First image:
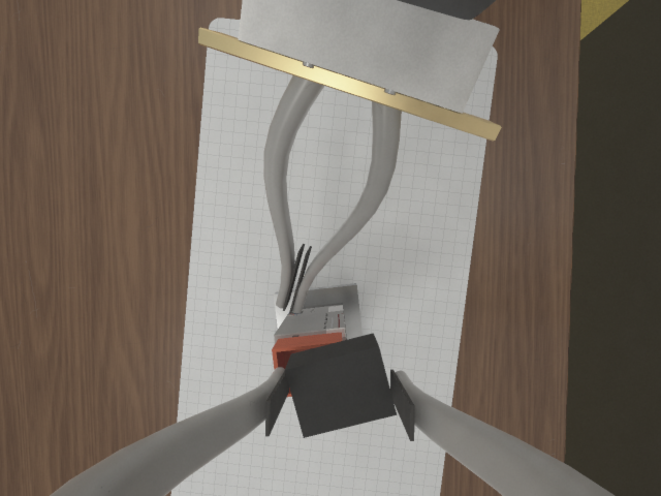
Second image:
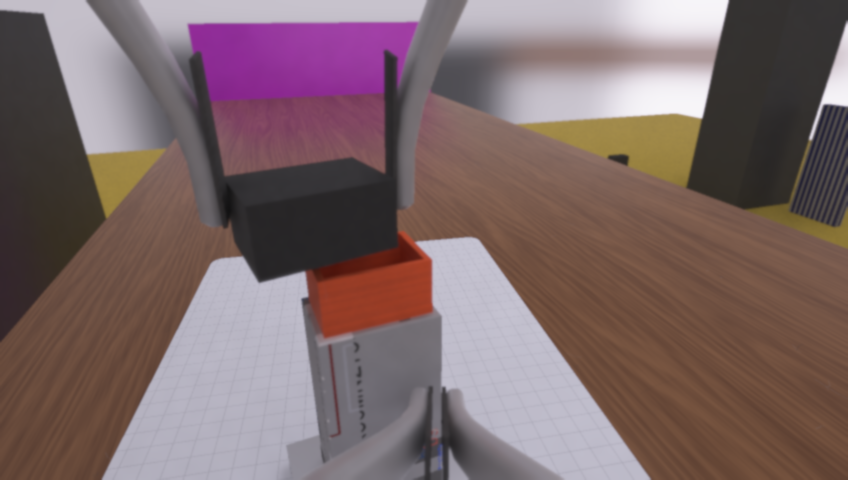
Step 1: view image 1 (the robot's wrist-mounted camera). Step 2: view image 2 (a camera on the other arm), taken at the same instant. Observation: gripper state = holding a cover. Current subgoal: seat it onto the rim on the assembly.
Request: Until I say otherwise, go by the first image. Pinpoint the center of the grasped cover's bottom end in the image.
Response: (340, 373)
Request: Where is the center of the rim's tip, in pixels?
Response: (309, 370)
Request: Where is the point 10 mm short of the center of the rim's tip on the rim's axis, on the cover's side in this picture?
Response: (308, 378)
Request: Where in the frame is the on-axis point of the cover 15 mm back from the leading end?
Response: (340, 386)
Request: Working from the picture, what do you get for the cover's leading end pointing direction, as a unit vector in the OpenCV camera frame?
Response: [0.02, -0.06, 1.00]
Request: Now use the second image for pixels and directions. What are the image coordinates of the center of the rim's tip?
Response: (365, 253)
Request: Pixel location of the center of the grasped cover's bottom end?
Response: (315, 245)
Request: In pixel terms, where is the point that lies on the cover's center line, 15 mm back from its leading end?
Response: (309, 196)
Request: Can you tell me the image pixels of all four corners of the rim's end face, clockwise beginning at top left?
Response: (302, 248), (403, 230), (432, 259), (317, 282)
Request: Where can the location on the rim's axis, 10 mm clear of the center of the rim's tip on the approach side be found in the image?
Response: (363, 223)
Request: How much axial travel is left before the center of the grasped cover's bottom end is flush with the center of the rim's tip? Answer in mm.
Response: 5.2 mm
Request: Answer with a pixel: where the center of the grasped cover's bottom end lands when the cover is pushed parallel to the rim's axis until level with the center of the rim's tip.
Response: (316, 261)
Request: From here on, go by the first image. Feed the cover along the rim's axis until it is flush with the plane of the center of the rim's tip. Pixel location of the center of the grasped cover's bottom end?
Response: (340, 369)
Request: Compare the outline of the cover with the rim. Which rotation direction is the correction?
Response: Clockwise
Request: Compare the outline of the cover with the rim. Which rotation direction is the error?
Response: Counterclockwise
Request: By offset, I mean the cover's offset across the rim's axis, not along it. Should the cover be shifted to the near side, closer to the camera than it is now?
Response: No
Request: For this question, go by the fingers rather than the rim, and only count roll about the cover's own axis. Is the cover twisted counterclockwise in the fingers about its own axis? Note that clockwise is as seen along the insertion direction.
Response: yes
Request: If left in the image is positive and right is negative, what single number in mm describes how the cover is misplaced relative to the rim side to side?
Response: -14.5 mm
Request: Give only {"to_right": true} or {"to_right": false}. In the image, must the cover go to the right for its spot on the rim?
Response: {"to_right": false}
